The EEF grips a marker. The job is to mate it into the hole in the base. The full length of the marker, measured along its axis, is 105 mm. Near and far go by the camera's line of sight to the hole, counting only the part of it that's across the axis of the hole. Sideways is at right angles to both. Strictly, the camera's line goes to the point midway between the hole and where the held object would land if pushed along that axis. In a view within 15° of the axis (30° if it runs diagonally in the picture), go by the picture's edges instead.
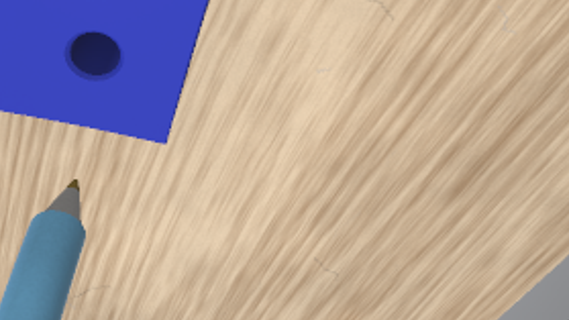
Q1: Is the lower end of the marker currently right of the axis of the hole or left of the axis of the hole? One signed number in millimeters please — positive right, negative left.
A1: +7

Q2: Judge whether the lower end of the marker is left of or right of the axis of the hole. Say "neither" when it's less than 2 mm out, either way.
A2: right

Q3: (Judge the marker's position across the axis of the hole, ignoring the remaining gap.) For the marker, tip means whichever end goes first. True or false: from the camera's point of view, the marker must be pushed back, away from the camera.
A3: False
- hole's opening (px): [93, 56]
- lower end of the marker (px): [75, 181]
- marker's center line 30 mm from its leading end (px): [36, 292]
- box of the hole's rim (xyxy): [68, 34, 119, 77]
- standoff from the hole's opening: 38 mm
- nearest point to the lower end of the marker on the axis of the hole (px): [47, 154]
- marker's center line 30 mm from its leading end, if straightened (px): [36, 292]
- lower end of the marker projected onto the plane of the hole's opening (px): [116, 80]
